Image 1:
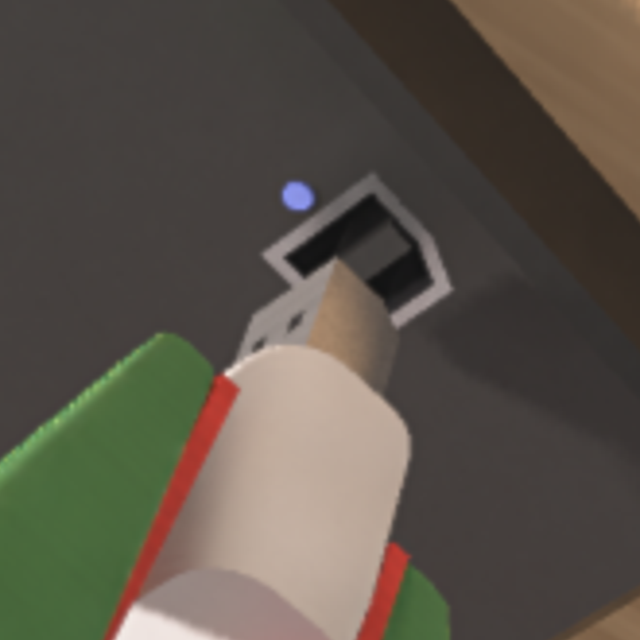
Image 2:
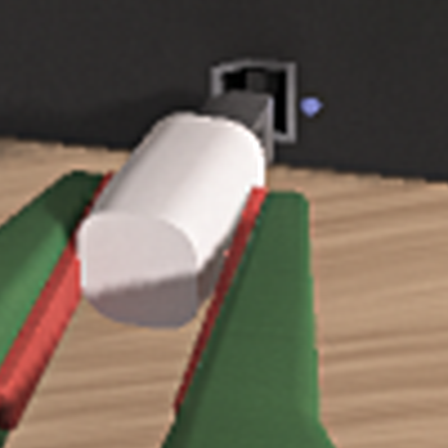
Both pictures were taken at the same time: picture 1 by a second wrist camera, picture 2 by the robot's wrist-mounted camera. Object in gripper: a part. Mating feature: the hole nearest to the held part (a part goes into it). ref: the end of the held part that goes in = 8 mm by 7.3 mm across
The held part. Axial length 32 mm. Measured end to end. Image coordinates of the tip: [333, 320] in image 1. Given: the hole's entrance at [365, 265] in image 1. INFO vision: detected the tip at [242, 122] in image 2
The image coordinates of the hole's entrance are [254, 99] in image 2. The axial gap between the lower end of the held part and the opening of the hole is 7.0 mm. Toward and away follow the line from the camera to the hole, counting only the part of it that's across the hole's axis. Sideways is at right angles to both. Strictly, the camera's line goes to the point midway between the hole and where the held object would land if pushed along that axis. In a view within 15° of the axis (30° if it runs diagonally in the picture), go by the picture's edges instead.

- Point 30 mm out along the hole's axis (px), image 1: [259, 502]
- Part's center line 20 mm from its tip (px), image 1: [268, 513]
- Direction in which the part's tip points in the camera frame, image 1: [0.06, -0.63, 0.77]
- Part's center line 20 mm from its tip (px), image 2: [183, 207]
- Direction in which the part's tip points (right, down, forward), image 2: [0.16, -0.47, 0.87]
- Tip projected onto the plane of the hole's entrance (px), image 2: [254, 92]
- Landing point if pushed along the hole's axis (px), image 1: [355, 272]
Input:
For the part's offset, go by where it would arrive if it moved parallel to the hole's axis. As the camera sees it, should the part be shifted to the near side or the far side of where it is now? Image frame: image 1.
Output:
the near side
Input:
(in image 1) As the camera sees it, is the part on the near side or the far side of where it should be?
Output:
the far side
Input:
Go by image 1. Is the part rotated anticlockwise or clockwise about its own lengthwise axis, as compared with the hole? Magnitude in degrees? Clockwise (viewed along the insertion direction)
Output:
0°
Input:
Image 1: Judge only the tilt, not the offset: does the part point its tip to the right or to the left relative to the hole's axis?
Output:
Left
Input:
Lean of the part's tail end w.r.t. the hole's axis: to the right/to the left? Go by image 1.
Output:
Right
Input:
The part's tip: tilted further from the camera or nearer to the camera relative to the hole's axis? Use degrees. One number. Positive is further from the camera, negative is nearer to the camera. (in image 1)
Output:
-6
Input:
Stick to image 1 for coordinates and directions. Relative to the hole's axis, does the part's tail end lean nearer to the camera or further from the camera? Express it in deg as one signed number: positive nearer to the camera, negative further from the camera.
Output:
-6
